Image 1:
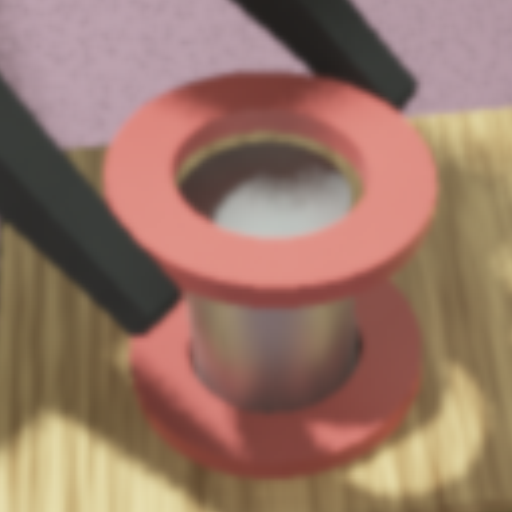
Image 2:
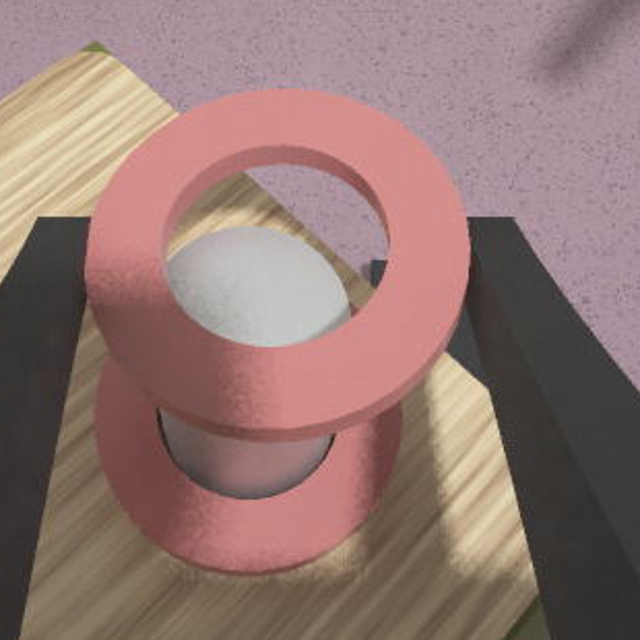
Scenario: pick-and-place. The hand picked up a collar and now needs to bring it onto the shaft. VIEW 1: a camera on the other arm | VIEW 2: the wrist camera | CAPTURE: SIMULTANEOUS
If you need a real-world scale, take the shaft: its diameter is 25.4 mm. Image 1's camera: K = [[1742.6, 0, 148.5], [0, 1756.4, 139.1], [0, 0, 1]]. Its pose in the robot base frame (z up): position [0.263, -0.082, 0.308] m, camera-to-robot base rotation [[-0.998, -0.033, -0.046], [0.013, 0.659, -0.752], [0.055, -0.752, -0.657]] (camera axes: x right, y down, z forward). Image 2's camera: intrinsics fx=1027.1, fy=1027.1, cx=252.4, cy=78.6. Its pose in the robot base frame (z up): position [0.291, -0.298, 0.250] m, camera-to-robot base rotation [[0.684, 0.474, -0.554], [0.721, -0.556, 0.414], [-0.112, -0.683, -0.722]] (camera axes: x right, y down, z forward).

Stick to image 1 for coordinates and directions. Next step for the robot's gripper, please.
Swing the collar's tail end 6 degrees left and 2 degrees toward the camera, pivoting on its leading end. Move the collar 1.1 mm left and 6.0 mm away from the camera. Then guide it straight on.
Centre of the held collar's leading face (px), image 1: [268, 194]
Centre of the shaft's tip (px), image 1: [261, 200]
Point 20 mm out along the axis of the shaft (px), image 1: [251, 92]
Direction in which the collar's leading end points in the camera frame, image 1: [0.01, 0.77, 0.63]
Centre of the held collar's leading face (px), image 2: [276, 256]
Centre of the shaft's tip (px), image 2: [247, 317]
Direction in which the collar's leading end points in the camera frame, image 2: [0.09, 0.63, 0.77]
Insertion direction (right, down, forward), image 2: [0.00, 0.60, 0.80]
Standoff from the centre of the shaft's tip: 6.6 mm
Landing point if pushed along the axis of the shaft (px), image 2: [275, 281]
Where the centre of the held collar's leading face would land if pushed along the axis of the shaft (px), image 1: [271, 229]

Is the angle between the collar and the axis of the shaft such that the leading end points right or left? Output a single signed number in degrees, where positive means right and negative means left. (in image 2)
5

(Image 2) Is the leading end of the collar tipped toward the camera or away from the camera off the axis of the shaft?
Toward

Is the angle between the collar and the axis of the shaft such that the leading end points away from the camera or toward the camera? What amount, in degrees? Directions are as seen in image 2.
Toward, 3 degrees
